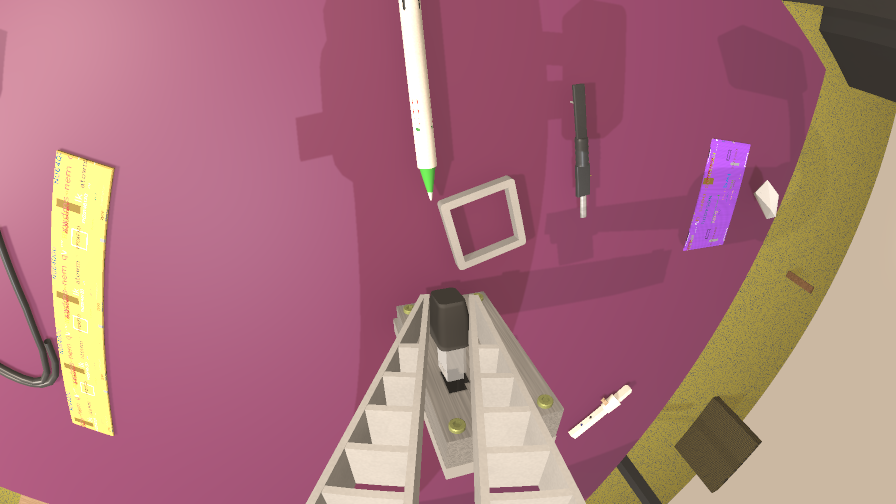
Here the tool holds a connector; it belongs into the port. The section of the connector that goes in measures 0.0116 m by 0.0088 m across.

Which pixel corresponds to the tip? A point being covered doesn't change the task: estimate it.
(451, 372)

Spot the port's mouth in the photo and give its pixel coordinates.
(453, 380)

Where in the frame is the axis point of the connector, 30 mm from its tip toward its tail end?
(447, 304)

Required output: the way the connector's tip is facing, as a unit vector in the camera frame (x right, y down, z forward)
[0.04, 0.95, 0.32]

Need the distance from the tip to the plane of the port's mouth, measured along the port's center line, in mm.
3.0 mm

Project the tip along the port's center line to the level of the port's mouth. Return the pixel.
(450, 377)

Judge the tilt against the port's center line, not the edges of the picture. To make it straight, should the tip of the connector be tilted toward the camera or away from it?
The tip should be tilted 10° away from the camera.

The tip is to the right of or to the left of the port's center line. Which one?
Left

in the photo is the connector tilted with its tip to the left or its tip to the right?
right

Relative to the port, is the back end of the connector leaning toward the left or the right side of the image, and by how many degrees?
Toward the left side, 3 degrees

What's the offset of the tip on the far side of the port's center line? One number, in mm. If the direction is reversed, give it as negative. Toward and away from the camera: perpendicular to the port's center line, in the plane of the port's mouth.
1.6

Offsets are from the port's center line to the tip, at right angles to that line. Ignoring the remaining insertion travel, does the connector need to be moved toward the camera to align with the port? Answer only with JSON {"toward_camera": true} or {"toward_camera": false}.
{"toward_camera": true}
